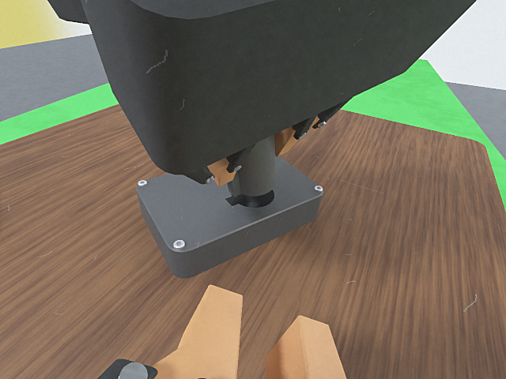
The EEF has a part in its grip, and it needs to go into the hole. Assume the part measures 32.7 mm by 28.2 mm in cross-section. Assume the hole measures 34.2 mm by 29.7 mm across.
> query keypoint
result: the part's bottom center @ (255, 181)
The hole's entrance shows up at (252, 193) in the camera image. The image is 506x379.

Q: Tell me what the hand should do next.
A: Tilt the part's upper end 8° right and 7° farther from the camera, pivoting on its bottom. Shift the part 1 mm left and 1 mm closer to the camera. Then guide it straight in.
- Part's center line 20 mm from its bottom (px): (252, 157)
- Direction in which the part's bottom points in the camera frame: [0.09, 0.73, 0.68]
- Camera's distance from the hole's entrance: 19.5 cm
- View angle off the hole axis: 53°
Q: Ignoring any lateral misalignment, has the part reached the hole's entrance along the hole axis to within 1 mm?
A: No
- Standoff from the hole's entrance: 10 mm
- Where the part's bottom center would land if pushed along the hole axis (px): (254, 193)
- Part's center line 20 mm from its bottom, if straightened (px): (257, 155)
